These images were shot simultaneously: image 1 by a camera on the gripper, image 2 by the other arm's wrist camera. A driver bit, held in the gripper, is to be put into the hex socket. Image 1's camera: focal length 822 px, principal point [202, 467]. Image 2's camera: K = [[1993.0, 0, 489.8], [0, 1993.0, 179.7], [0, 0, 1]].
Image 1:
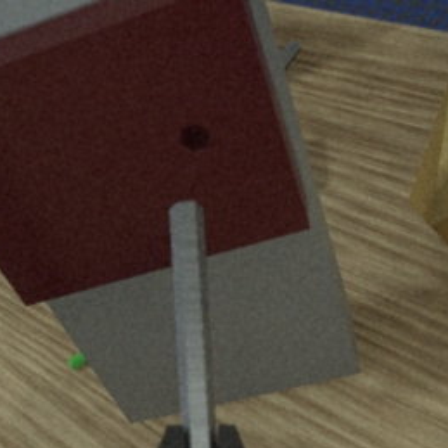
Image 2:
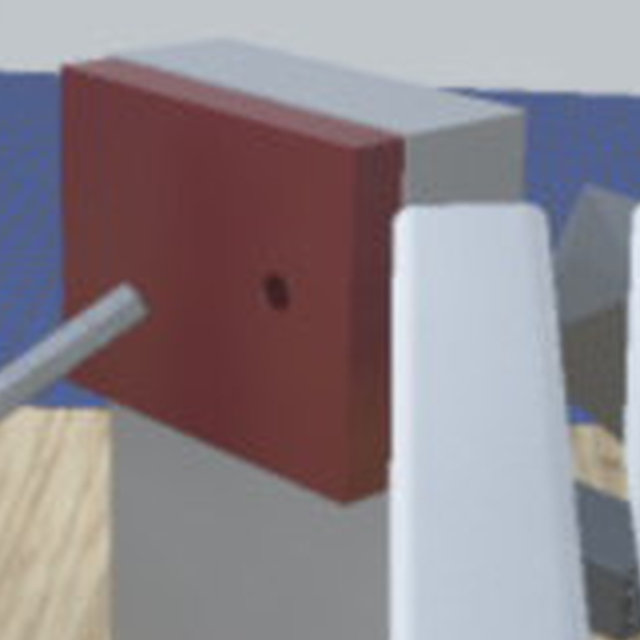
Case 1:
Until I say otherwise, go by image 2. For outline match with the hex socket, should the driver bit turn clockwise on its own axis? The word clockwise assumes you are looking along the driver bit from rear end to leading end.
No
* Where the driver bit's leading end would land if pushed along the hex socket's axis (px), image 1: [186, 119]
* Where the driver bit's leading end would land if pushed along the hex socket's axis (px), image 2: [274, 265]
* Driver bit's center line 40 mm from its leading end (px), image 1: [198, 421]
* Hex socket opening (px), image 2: [274, 294]
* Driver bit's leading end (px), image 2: [135, 299]
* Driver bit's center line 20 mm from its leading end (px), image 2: [25, 378]
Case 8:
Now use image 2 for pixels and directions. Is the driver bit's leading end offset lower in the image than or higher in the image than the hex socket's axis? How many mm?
Higher, 4.4 mm
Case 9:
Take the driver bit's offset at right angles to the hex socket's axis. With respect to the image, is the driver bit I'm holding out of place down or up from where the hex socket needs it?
up
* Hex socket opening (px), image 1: [195, 139]
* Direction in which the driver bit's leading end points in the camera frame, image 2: [0.70, -0.53, 0.48]
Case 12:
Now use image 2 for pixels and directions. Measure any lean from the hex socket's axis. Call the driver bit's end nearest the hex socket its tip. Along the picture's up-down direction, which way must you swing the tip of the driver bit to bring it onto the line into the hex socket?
Downward
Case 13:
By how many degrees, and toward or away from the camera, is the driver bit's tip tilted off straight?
16 degrees, toward the camera.
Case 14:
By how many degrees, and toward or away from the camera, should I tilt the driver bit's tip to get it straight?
16 degrees, away from the camera.
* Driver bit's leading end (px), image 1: [186, 206]
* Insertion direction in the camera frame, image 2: [0.68, -0.16, 0.72]
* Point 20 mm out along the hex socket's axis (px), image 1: [195, 202]
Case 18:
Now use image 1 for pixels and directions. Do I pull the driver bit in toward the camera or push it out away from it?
Push it out away from the camera, 4.4 mm.
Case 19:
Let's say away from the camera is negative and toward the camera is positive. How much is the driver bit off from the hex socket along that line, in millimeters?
+4.4 mm
